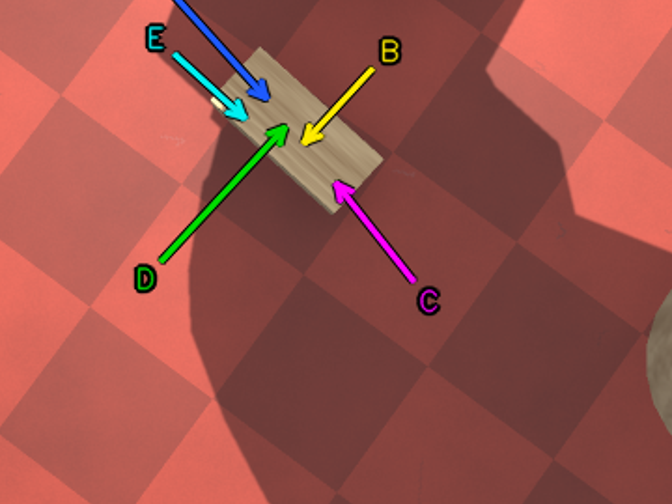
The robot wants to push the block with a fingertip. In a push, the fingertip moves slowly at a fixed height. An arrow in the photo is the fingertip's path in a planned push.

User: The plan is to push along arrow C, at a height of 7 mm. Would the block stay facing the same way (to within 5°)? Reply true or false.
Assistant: true
